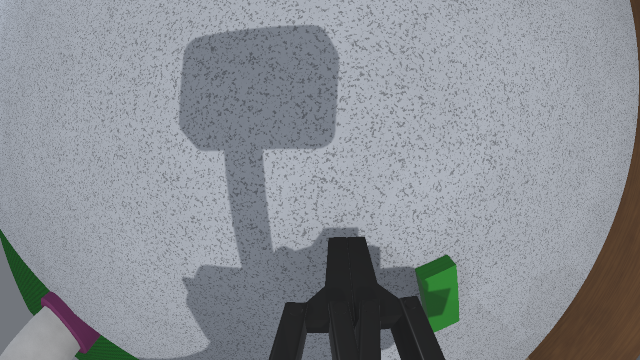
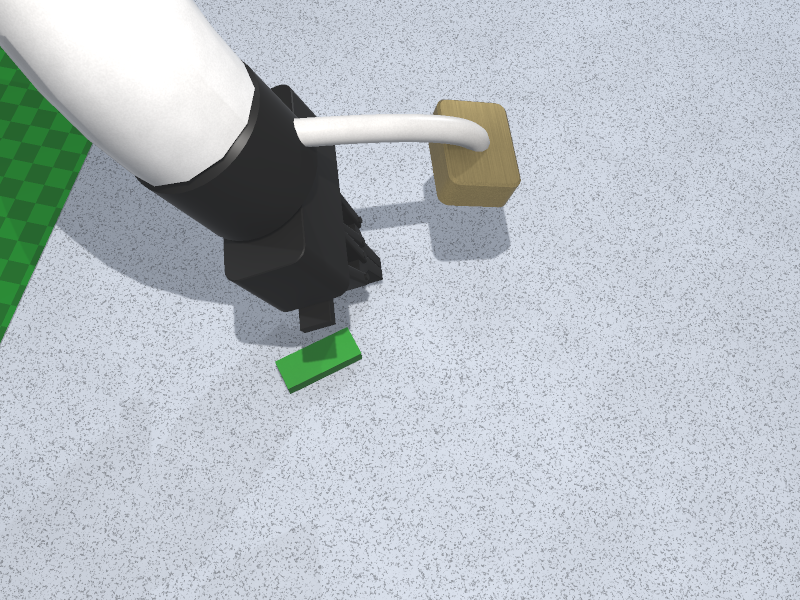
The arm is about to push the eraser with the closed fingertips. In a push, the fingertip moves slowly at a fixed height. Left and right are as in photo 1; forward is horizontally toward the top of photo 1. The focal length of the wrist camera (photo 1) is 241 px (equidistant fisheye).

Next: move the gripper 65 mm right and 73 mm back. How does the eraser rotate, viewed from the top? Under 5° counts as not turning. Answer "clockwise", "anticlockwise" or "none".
anticlockwise
